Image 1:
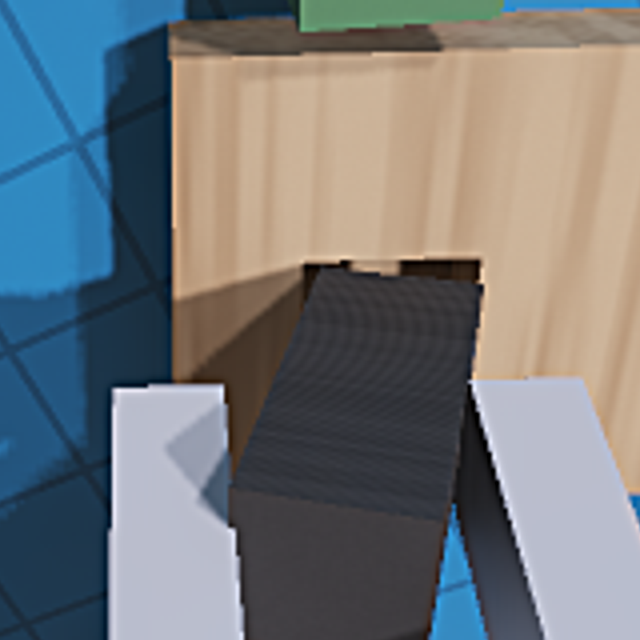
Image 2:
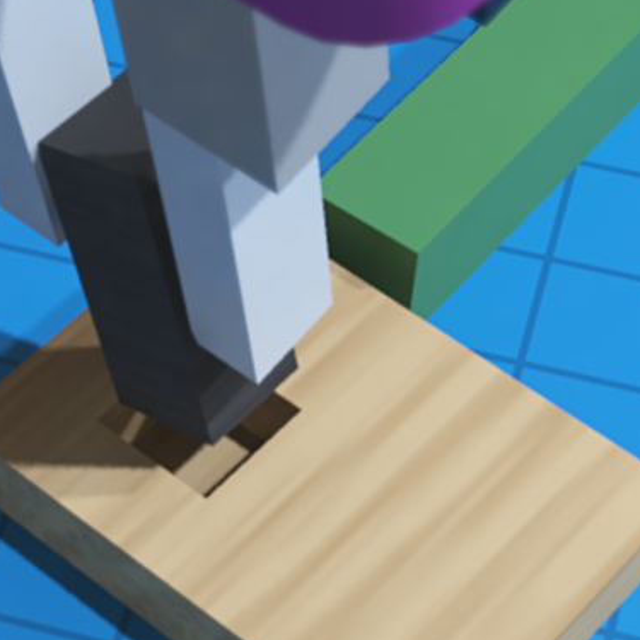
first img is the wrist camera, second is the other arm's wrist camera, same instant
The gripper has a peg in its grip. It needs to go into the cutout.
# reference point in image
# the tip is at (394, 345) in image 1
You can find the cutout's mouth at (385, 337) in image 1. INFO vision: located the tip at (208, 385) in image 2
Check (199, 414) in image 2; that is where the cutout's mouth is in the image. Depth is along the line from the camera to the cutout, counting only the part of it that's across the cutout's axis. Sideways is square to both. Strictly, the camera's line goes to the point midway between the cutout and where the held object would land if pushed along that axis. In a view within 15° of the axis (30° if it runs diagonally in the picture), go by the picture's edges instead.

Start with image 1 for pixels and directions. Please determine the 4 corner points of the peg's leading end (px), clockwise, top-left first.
(321, 266), (484, 284), (466, 422), (313, 400)
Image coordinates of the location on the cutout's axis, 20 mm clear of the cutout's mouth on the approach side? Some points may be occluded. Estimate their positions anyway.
(413, 421)
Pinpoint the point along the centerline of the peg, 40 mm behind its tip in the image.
(341, 536)
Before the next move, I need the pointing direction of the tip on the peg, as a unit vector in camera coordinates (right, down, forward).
[0.31, -0.51, 0.80]
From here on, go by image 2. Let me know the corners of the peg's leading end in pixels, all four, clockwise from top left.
(119, 403), (204, 328), (298, 368), (212, 446)
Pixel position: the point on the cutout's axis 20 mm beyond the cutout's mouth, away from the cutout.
(200, 331)
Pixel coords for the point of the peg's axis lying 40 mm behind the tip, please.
(147, 168)
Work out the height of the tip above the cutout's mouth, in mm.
5.5 mm
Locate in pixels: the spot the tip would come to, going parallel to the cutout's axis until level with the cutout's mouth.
(208, 407)
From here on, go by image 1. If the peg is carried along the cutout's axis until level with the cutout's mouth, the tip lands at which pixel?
(387, 324)
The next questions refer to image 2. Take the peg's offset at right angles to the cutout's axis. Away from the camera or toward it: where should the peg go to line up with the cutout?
Toward it
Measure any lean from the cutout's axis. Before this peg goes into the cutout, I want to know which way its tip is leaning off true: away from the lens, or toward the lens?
Toward the lens
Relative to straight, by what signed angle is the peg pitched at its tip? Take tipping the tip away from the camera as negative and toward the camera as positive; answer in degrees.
+12°
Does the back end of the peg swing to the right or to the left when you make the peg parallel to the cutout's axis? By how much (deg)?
Right, 13°
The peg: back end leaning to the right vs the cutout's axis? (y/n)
No
